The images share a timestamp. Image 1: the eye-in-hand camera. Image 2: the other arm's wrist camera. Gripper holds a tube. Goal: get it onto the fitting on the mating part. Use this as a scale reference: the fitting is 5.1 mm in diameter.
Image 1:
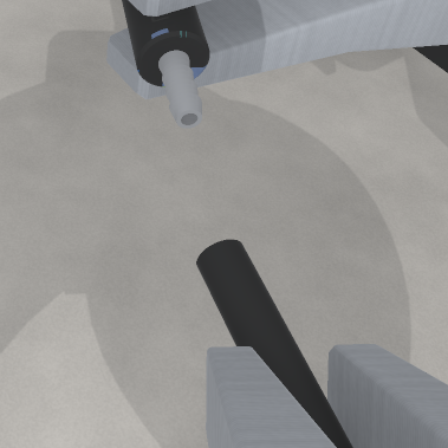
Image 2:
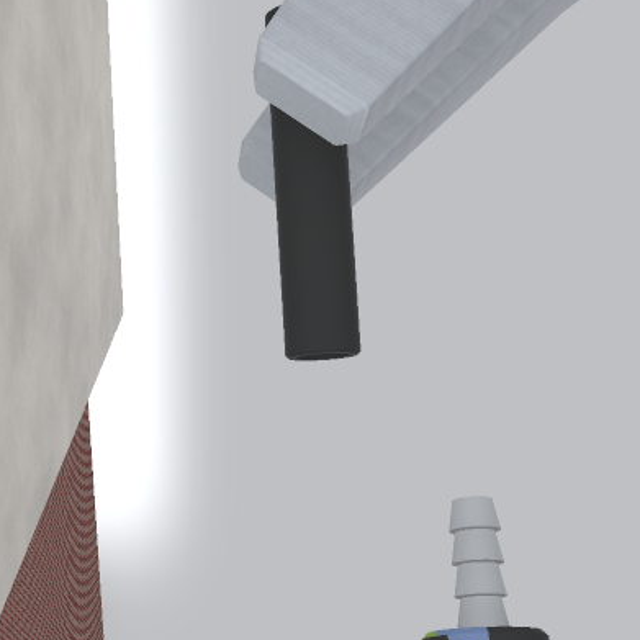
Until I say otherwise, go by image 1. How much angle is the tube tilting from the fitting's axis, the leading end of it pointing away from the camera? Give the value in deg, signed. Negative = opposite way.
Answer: -7
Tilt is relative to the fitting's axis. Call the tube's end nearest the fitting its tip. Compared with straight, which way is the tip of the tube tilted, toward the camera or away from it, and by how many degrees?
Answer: Toward the camera, 7°
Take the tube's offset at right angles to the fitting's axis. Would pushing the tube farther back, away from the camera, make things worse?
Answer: Yes
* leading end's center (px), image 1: (218, 253)
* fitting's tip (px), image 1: (189, 119)
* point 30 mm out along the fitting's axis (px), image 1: (235, 286)
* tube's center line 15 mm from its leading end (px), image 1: (263, 339)
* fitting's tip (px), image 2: (472, 500)
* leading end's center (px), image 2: (323, 356)
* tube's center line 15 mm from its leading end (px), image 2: (314, 212)
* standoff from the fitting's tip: 0.0143 m
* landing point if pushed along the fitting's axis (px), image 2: (330, 492)
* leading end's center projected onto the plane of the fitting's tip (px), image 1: (200, 182)
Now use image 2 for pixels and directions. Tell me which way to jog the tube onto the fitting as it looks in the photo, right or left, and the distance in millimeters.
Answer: Right, 13.9 millimeters
